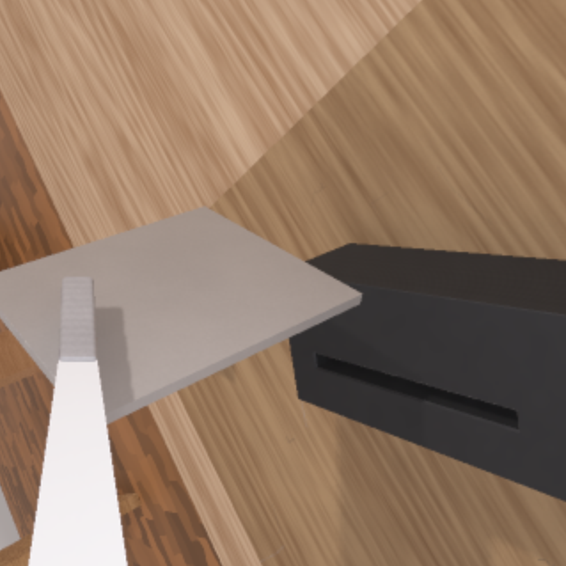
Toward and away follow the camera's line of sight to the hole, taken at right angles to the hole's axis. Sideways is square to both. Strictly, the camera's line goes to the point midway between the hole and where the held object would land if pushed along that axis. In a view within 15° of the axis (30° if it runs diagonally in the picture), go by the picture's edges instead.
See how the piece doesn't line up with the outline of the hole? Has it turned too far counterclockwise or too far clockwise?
clockwise

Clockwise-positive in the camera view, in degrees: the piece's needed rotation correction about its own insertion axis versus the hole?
-22°

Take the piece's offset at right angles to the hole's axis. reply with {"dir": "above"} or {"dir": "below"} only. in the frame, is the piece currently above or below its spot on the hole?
{"dir": "above"}

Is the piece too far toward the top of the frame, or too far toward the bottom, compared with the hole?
Too far toward the top

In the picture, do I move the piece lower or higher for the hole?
Move it lower in the picture.
